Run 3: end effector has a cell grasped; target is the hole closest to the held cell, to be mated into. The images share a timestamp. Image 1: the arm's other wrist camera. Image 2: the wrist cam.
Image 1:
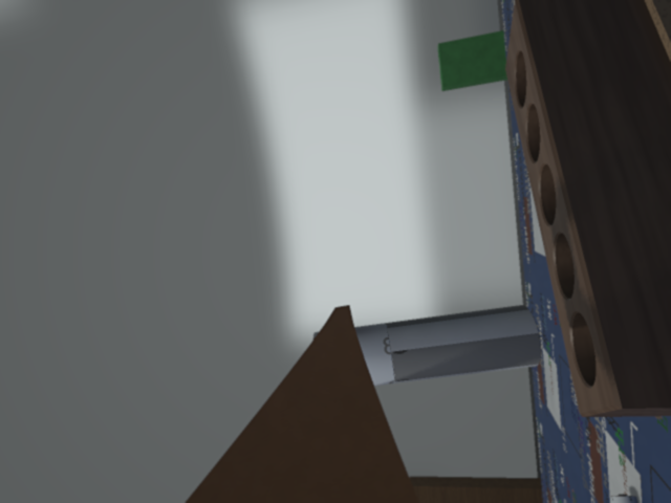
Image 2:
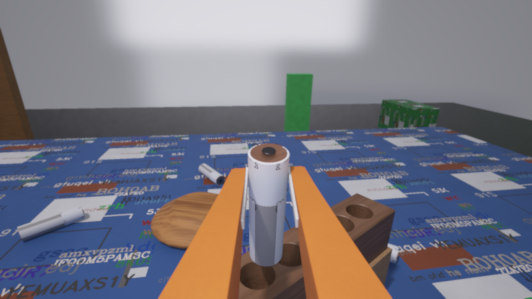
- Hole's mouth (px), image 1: (582, 348)
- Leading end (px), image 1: (529, 334)
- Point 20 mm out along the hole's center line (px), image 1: (510, 352)
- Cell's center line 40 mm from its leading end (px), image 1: (397, 351)
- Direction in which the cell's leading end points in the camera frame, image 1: [0.99, -0.14, -0.07]
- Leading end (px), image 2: (265, 252)
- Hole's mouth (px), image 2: (257, 273)
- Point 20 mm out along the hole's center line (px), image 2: (257, 245)
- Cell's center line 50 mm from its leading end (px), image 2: (267, 180)
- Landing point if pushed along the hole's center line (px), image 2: (265, 272)
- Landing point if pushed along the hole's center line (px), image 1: (580, 332)
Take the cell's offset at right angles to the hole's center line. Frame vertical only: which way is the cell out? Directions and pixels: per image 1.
Toward the top
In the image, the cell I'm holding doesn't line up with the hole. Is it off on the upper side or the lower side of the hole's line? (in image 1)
upper
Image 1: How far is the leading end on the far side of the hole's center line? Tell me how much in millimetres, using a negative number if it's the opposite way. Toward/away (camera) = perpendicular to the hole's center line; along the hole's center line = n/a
-1.1
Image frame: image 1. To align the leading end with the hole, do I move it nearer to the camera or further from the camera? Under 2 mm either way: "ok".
ok
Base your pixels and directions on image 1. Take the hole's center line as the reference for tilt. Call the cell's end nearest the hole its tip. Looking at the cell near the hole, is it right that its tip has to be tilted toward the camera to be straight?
Yes
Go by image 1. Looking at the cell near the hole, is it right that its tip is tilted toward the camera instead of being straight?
No
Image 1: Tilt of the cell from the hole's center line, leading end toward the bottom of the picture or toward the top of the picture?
Up
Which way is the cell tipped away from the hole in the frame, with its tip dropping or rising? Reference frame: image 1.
rising
